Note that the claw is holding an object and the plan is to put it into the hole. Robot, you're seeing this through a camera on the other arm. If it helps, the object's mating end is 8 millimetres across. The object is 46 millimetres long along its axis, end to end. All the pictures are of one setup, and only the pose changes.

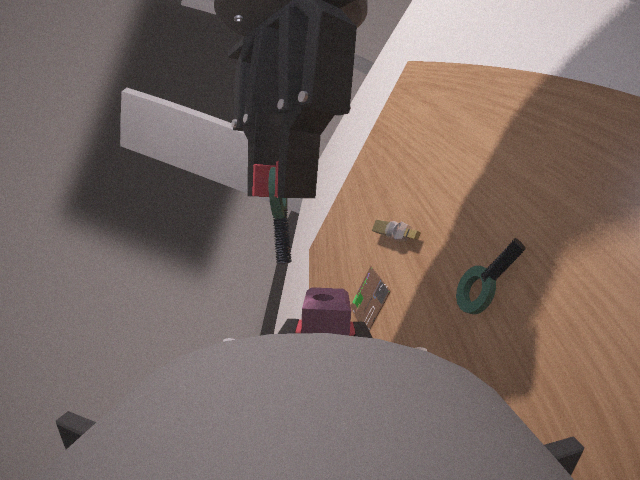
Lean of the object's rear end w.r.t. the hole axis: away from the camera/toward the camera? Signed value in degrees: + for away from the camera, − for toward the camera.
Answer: 0

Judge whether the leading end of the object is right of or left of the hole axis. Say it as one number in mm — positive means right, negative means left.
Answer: -18

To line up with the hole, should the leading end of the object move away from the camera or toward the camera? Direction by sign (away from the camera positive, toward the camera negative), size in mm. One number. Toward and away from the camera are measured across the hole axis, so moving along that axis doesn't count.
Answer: -24

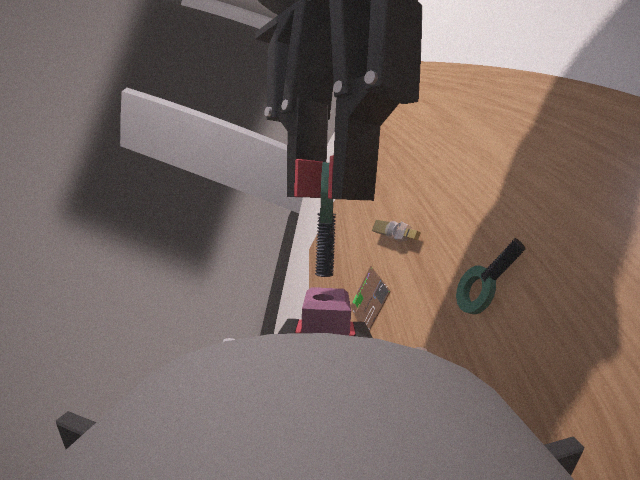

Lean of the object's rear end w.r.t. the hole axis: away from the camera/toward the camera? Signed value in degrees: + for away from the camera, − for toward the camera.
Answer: 0

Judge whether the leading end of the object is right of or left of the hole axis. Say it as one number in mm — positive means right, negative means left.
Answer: 0

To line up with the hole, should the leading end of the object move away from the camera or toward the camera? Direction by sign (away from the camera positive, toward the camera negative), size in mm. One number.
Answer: 0

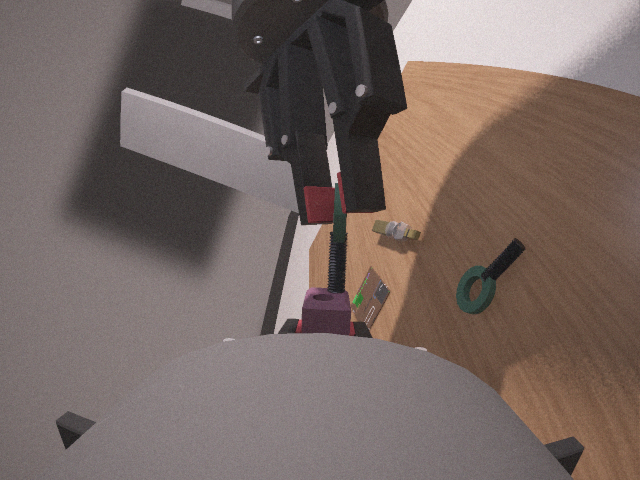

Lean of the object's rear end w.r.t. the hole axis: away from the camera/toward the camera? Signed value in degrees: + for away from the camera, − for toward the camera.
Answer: 0

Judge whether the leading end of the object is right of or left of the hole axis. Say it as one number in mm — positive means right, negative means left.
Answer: 5

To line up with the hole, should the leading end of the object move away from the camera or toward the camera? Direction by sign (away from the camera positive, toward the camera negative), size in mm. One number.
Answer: -4

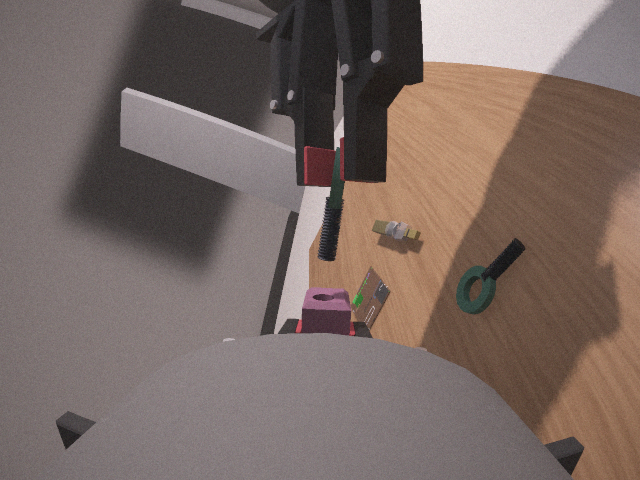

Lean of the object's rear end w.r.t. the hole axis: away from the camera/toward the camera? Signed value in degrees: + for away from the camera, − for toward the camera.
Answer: -6

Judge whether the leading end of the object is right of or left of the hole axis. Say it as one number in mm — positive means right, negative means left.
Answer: 1

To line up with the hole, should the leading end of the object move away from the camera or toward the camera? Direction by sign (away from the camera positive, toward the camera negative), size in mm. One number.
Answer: -3
